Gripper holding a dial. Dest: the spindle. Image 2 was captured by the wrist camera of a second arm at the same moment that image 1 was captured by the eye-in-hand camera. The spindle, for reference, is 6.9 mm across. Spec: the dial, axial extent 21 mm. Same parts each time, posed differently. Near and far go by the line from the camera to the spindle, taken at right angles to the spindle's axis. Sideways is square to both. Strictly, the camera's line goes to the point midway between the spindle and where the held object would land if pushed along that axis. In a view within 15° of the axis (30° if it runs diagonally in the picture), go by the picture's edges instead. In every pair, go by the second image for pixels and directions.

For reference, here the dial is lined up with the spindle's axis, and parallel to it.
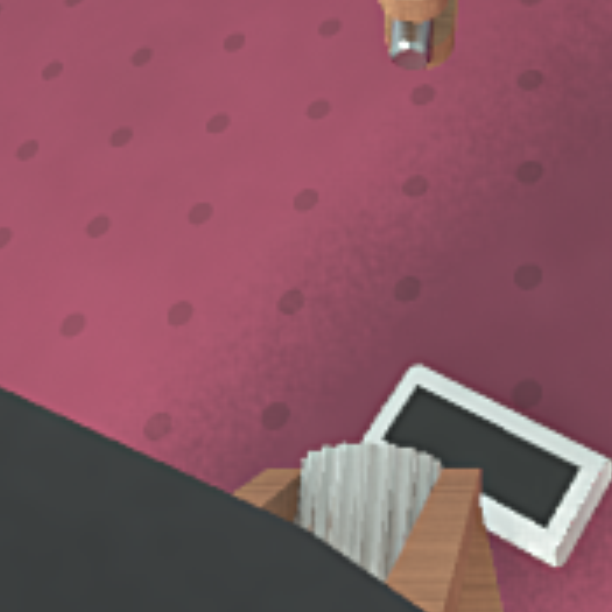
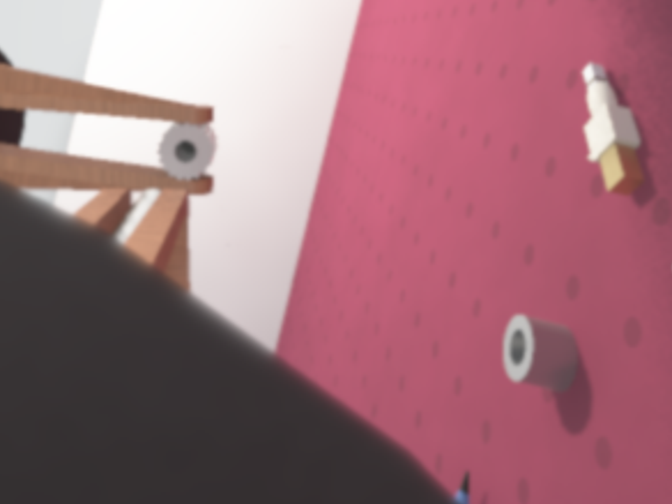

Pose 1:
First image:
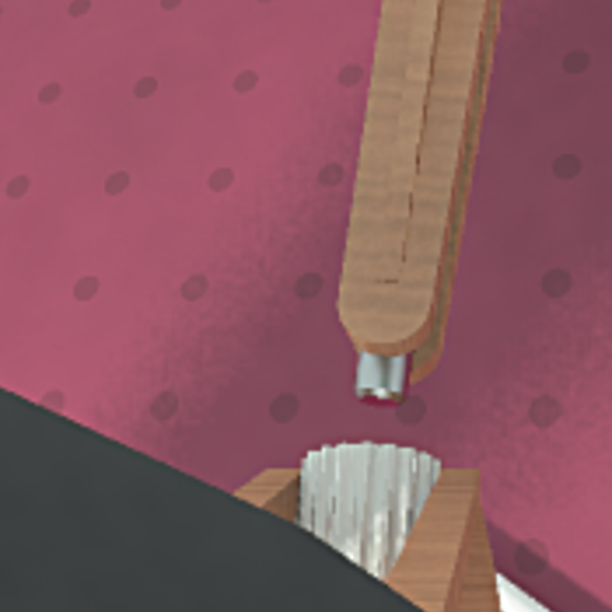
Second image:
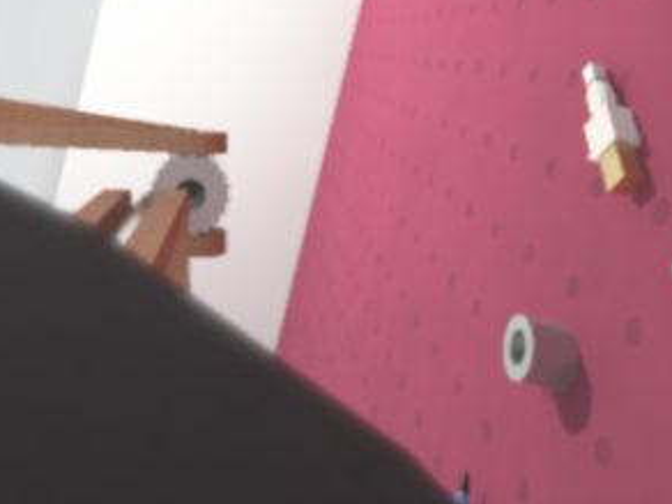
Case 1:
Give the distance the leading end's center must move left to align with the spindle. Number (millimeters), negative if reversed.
6.4

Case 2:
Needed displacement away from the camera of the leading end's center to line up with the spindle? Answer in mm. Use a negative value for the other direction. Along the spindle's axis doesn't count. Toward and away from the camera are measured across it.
3.9

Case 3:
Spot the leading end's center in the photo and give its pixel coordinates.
(190, 194)

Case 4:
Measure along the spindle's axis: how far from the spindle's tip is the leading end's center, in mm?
6.6 mm

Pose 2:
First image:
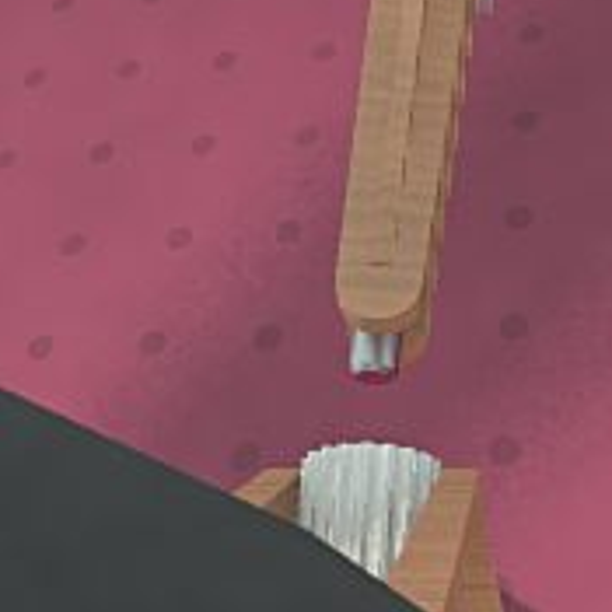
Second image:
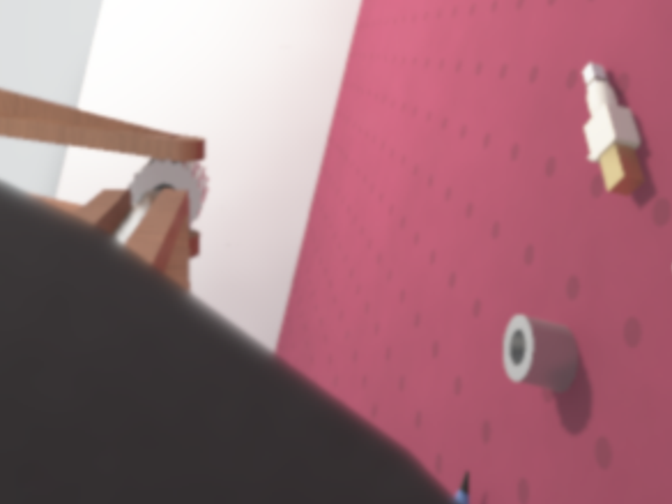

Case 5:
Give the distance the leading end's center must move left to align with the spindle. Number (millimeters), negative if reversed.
1.6

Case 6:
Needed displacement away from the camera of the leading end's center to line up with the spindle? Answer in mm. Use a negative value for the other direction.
-1.0

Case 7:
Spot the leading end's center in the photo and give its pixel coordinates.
(164, 198)

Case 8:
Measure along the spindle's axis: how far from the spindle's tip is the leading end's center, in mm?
12.1 mm
